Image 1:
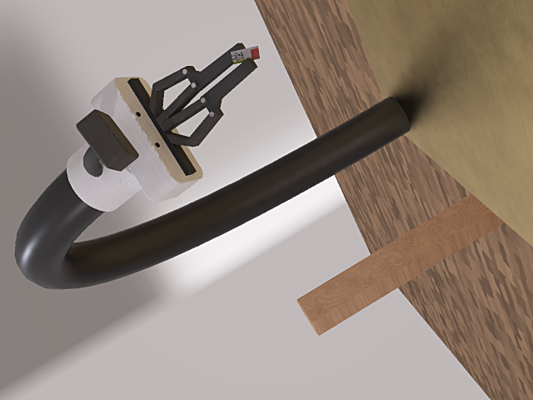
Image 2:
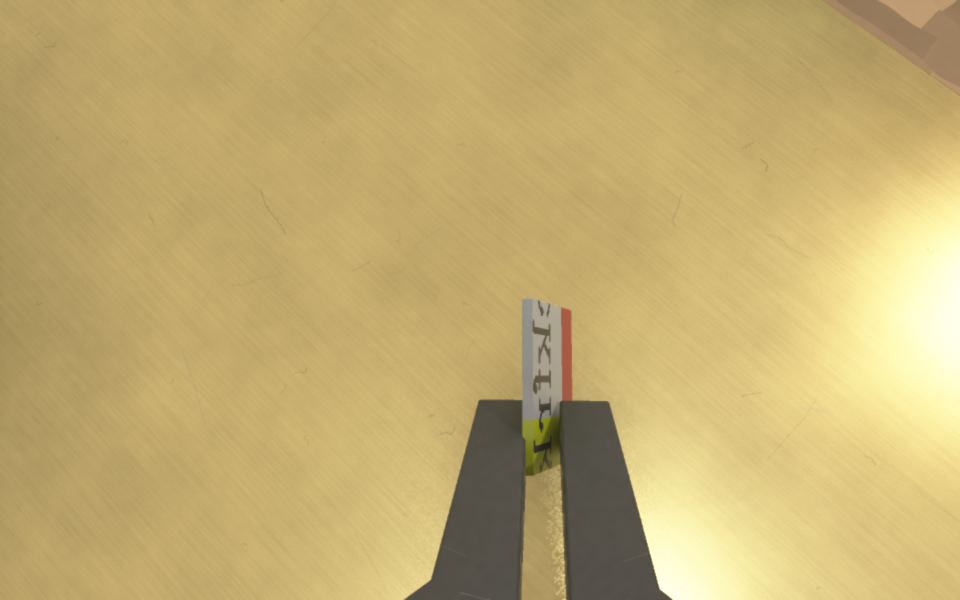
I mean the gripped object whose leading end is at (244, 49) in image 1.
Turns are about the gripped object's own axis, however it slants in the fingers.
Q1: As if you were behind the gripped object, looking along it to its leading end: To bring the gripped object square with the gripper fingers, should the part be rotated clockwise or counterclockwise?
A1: Clockwise
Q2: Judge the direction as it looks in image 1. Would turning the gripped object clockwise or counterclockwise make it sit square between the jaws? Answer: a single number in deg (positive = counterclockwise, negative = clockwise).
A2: 20
